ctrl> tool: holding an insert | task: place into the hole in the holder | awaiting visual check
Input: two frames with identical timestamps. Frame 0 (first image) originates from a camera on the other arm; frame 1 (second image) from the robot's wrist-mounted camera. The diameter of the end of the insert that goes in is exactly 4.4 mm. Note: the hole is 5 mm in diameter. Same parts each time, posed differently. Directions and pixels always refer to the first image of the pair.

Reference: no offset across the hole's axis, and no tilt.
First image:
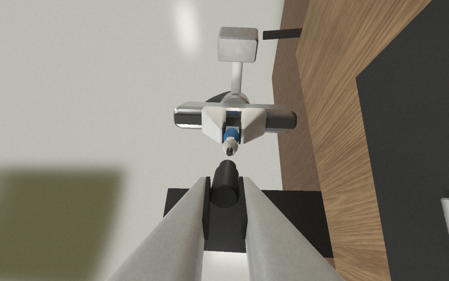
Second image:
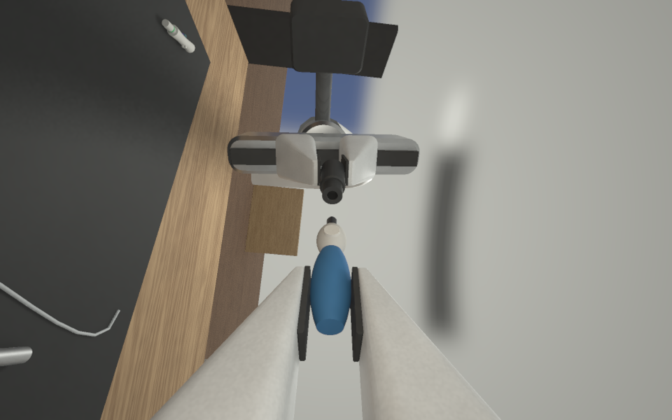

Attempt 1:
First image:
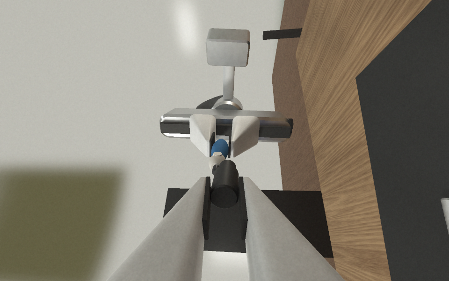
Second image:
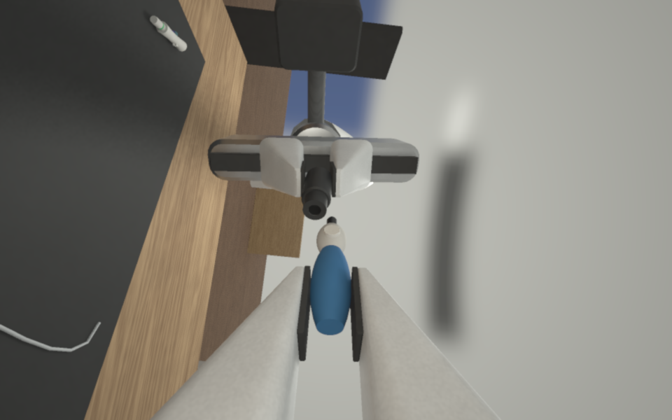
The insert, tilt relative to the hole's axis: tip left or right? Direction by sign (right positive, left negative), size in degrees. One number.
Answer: 1

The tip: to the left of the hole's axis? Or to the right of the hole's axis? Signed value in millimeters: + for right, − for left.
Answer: -6.5
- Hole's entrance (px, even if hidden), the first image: [227, 167]
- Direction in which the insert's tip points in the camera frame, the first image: [-0.07, 0.34, -0.94]
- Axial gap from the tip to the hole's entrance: 0.2 mm

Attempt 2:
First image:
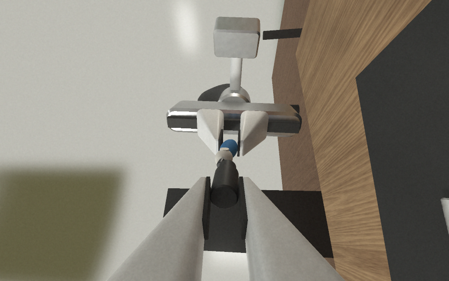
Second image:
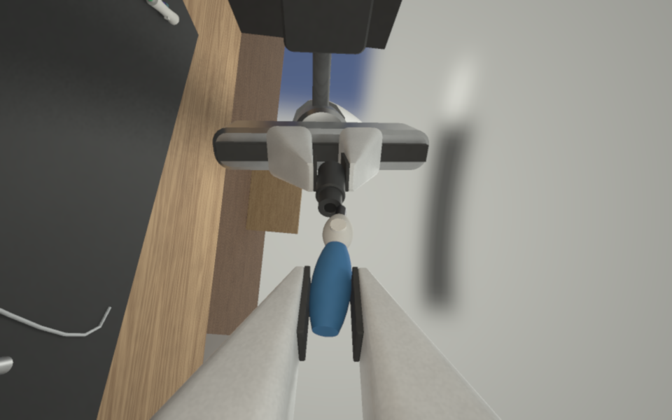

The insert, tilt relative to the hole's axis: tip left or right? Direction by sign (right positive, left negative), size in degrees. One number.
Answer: -7

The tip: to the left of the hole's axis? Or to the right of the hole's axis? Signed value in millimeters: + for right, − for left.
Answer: -4.6
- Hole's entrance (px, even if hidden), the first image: [227, 167]
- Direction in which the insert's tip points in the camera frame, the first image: [-0.18, 0.24, -0.95]
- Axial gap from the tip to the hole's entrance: 0.4 mm
